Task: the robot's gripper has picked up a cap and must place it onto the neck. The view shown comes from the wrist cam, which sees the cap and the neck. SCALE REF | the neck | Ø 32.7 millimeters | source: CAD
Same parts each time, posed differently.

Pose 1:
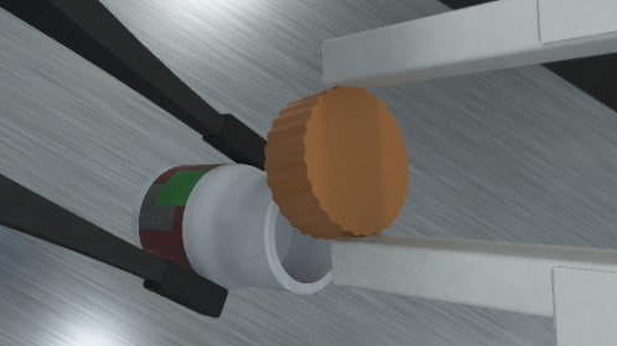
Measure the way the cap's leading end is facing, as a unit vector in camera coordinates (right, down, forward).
[-0.60, 0.16, 0.78]

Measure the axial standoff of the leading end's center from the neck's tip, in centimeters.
0.36

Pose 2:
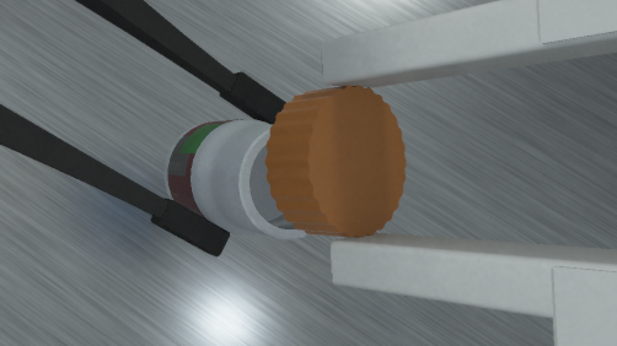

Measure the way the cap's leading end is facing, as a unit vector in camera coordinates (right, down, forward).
[-0.65, 0.05, 0.76]

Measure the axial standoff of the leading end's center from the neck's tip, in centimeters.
1.37
